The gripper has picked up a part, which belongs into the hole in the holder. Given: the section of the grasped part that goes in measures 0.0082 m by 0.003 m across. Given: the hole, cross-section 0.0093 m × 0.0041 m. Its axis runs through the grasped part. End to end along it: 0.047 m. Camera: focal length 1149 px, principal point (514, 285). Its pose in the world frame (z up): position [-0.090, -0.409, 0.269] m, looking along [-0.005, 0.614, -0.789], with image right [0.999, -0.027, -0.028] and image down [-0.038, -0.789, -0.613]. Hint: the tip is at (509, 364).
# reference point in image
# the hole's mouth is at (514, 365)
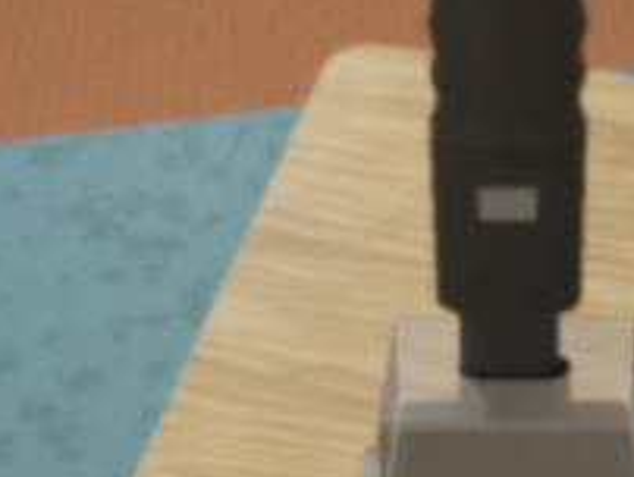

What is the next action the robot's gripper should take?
It's lined up and straight, so push it straight in.

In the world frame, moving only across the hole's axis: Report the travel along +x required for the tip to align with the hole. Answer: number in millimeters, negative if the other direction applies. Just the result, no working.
0.4

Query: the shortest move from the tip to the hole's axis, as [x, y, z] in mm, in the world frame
[0.4, 0.0, 0.0]

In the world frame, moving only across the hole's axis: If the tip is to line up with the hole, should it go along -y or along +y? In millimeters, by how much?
0.0 mm

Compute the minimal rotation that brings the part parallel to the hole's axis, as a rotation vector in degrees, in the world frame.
[0, 0, 0]

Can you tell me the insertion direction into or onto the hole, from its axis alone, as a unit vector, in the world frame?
[-0.04, -0.36, -0.93]
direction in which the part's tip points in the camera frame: [0.00, 0.86, 0.51]

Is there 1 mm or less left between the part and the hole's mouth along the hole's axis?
yes
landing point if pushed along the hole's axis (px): (509, 366)
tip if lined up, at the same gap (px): (514, 364)
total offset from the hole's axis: 0.4 mm
